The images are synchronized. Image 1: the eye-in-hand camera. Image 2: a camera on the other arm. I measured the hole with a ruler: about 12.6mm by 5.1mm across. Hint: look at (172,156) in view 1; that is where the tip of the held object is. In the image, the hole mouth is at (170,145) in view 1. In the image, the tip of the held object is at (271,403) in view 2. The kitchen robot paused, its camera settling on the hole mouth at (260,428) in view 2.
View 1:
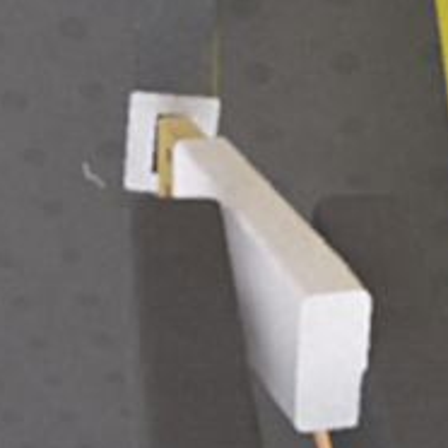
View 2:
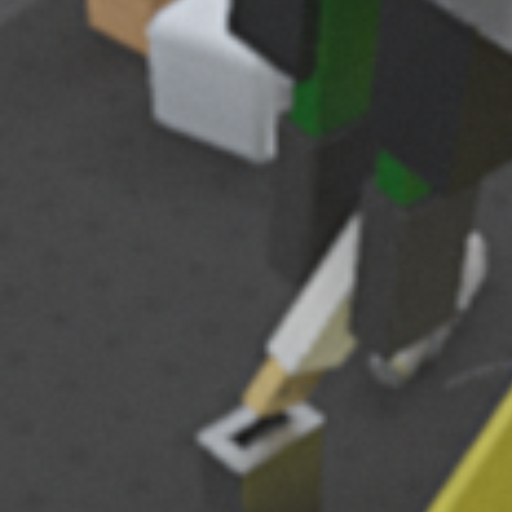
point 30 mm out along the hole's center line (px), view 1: (165,321)
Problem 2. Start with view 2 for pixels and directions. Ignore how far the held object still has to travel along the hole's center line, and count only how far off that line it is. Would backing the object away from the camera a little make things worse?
Yes
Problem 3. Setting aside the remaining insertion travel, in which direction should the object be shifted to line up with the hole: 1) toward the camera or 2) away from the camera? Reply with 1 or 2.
1
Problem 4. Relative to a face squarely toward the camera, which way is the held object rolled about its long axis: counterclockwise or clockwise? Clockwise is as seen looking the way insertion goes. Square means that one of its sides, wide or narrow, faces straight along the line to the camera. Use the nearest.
clockwise
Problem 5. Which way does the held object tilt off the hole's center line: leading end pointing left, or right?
left
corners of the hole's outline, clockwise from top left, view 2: (224,437), (277,404), (295,418), (243,452)
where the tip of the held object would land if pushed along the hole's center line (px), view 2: (272,421)
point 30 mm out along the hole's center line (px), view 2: (255,301)
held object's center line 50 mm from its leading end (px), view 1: (323,350)
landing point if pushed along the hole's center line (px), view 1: (173,133)
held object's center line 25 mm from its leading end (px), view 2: (340,303)
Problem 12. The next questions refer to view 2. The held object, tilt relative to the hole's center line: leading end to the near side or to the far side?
near side
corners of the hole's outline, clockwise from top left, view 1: (155,113), (191,116), (184,177), (150,174)
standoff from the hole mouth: 4.7 mm
